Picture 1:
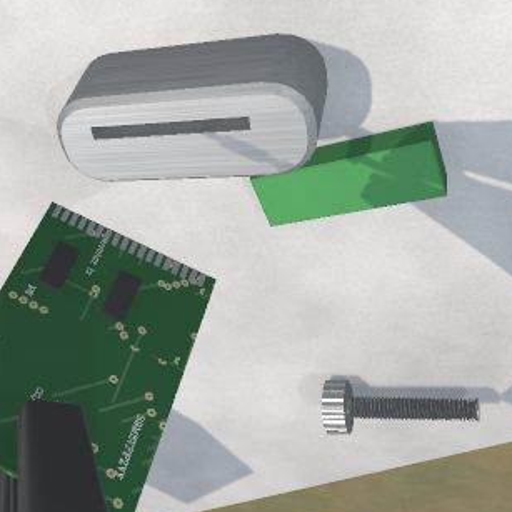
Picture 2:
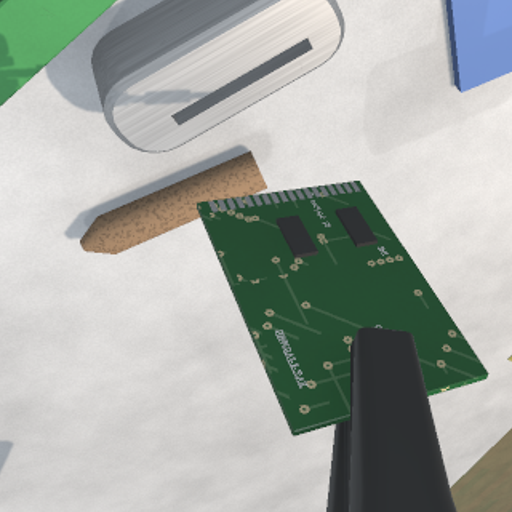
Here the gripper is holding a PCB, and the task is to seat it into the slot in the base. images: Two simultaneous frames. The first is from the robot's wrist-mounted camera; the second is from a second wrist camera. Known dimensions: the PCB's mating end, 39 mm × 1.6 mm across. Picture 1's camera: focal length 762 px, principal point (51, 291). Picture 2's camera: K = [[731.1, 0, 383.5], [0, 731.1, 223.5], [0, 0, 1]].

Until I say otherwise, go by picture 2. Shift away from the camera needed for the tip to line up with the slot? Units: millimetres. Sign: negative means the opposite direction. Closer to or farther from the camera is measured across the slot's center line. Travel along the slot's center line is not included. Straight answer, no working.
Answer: -0.4
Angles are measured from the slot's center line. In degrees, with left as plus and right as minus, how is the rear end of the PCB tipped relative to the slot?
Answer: -3°
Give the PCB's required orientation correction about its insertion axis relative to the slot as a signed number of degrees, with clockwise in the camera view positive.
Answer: -33°
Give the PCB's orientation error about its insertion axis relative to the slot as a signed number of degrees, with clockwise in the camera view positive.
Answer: 33°
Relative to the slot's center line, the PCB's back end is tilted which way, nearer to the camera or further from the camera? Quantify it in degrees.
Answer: Nearer, 1°
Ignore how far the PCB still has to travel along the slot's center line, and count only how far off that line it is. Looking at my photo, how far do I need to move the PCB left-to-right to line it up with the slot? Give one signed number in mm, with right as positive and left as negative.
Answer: +3.1 mm
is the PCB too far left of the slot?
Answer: yes
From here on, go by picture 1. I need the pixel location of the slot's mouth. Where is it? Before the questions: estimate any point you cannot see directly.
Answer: (167, 128)
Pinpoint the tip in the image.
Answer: (133, 242)
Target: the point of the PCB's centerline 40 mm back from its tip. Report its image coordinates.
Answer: (65, 387)
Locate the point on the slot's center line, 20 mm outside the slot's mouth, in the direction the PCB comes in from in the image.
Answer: (146, 177)
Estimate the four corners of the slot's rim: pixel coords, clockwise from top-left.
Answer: (90, 127), (248, 116), (250, 130), (94, 139)
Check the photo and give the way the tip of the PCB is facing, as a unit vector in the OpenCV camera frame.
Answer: [0.38, -0.71, 0.60]
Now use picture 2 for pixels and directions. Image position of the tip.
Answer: (281, 193)
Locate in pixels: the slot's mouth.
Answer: (242, 82)
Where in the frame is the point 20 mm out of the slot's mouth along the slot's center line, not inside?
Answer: (264, 126)
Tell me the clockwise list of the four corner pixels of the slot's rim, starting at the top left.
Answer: (171, 115), (307, 37), (313, 48), (179, 125)
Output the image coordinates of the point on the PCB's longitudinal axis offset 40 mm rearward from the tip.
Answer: (352, 321)
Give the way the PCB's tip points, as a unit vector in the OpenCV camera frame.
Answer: [-0.43, -0.65, 0.63]
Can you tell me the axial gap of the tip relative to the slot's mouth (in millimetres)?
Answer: 43.2 mm
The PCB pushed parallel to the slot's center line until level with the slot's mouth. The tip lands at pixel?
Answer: (232, 88)
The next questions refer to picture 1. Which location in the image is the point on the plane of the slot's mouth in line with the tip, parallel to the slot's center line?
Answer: (179, 127)
